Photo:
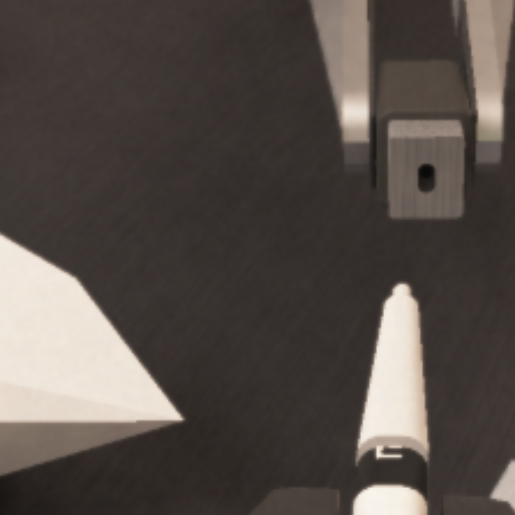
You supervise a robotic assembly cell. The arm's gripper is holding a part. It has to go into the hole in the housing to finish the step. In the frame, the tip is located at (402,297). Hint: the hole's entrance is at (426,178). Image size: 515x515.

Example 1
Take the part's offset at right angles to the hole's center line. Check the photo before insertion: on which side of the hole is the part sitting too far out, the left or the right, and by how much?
The left, 4 mm

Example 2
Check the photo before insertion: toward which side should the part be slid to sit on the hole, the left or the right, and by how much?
The right, 4 mm

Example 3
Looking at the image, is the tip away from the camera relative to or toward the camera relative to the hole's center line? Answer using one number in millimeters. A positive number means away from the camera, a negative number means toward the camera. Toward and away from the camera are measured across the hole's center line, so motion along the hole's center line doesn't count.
1

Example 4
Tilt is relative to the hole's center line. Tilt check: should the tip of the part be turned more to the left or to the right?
left

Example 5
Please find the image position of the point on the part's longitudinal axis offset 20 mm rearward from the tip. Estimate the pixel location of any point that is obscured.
(396,401)

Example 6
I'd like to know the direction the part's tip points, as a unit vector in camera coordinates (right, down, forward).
[0.01, -0.56, 0.83]

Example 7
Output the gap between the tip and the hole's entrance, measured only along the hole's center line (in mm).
28 mm

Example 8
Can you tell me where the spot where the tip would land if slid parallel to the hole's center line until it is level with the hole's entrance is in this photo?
(395,188)
